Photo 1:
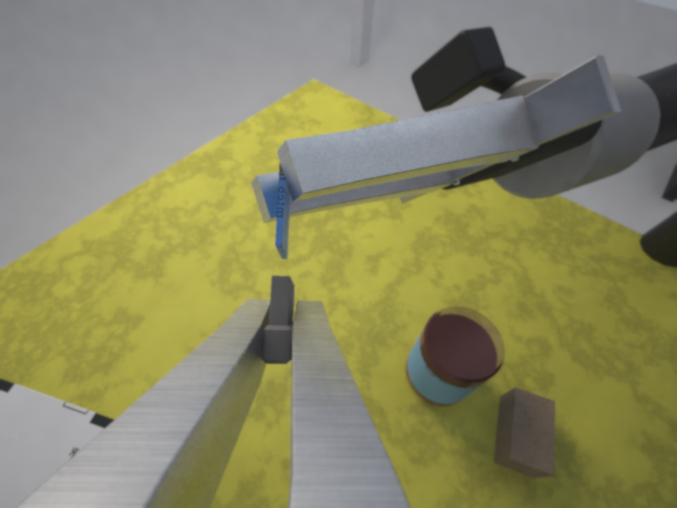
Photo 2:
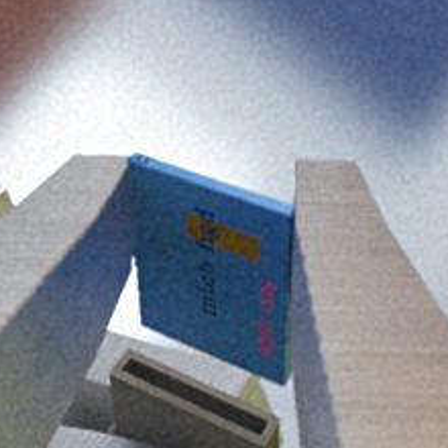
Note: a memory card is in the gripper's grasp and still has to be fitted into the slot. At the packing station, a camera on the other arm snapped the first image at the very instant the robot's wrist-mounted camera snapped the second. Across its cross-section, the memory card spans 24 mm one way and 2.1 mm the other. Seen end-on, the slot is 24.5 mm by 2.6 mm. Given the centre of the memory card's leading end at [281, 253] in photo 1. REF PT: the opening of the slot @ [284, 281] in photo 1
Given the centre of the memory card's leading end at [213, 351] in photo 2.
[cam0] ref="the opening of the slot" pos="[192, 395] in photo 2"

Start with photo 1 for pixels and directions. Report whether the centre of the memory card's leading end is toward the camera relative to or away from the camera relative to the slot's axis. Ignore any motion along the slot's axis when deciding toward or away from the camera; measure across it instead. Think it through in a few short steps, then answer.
Photo 1: leading end at [281, 253], slot at [284, 281]
Photo 2: leading end at [213, 351], slot at [192, 395]
Let g be the gap along the axis, d the offset away from photo 1's camera, and s the offset to the right in photo 1
s ≈ -1.3 mm
In photo 1 it looks 9.2 mm out along the axis: 0.99 g - 0.11 d = 9.2
In photo 2 it looks 3.1 mm across the axis (right is positive): 0.88 d - 0.47 s = 3.1
Solving: g = 9.6 mm, d = 2.8 mm
=> Away
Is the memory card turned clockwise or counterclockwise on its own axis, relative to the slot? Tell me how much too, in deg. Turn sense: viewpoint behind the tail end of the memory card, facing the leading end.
0°
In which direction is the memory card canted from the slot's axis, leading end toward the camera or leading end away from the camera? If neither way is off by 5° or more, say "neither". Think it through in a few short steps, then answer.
Leading end at [281, 253]
20 mm back along its center line: [284, 196]
If it were straight, that would be at [284, 196]
The difference has a component of 0.2 px toward the camera
At about 1.0 px/mm, that's 0.2 / 1.0 = 0.2 mm
Its tail end leans asin(0.2 / 20) = 1° that way, so its leading end points away from the camera
=> neither
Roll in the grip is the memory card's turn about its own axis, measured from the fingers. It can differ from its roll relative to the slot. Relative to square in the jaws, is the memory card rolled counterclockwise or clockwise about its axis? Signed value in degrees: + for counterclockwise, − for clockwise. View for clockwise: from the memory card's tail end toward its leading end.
-25
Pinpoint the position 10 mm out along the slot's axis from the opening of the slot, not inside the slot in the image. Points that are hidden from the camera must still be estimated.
[285, 250]
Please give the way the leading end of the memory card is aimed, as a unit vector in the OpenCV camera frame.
[-0.02, 0.98, -0.18]
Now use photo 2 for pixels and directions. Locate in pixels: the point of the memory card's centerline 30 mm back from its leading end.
[209, 193]
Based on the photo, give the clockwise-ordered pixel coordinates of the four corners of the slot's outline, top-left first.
[130, 357], [269, 421], [260, 436], [120, 370]
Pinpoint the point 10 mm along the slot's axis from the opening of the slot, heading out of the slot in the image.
[191, 350]
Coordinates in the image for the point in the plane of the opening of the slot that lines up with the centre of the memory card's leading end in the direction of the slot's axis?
[213, 393]
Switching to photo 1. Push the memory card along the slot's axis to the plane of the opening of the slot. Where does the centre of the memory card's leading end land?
[280, 282]
